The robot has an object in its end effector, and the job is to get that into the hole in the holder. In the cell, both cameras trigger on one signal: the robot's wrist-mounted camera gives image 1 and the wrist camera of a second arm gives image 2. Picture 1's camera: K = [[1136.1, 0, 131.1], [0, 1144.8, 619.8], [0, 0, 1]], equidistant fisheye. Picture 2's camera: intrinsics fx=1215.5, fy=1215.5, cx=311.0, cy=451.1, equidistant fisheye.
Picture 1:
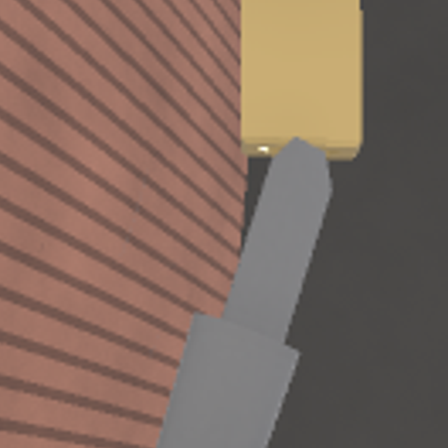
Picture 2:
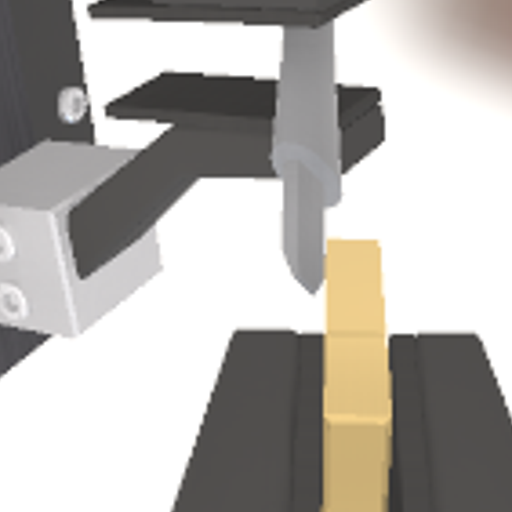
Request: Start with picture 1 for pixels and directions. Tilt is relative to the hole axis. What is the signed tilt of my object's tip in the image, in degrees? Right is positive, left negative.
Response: 16°

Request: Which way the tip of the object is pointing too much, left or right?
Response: It points too much to the right.

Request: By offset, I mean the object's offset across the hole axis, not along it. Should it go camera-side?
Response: No.

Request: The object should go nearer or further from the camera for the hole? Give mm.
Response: Further, 4 mm.

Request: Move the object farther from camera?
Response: Yes
